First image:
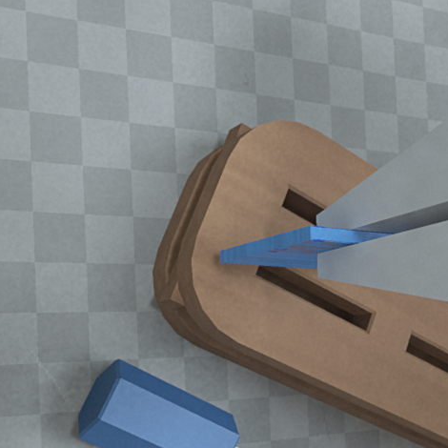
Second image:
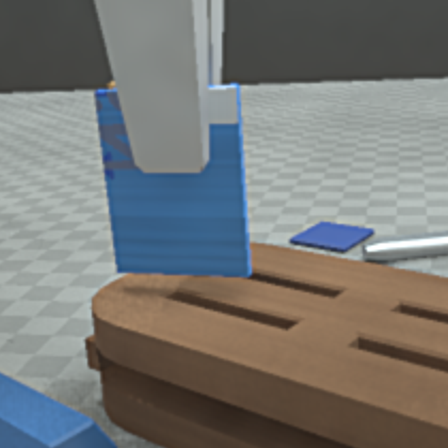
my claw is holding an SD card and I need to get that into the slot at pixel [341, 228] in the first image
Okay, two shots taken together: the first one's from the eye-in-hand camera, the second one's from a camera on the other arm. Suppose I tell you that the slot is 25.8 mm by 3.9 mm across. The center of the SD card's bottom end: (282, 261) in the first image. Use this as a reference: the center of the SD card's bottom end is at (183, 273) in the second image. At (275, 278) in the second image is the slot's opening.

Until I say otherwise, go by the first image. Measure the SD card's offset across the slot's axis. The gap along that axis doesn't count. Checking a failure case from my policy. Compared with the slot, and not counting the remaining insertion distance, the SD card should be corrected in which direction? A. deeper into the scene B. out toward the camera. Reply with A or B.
A
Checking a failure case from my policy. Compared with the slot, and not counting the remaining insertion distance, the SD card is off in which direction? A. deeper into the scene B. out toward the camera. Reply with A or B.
B
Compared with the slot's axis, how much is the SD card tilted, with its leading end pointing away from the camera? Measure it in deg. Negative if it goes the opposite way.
1
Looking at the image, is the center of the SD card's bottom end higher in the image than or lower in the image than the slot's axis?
Lower
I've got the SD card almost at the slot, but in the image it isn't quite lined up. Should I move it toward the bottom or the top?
top
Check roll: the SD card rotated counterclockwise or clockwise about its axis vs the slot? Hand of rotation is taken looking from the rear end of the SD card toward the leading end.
Counterclockwise
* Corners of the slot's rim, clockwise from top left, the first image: (289, 187), (395, 249), (389, 266), (282, 205)
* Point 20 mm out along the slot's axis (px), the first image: (402, 211)
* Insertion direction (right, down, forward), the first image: [-0.55, 0.04, 0.83]
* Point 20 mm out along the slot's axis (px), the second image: (270, 169)
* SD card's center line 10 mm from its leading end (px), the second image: (177, 218)
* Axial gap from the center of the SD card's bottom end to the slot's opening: 3.4 mm
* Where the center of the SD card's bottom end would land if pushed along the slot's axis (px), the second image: (184, 291)
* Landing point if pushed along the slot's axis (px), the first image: (273, 263)
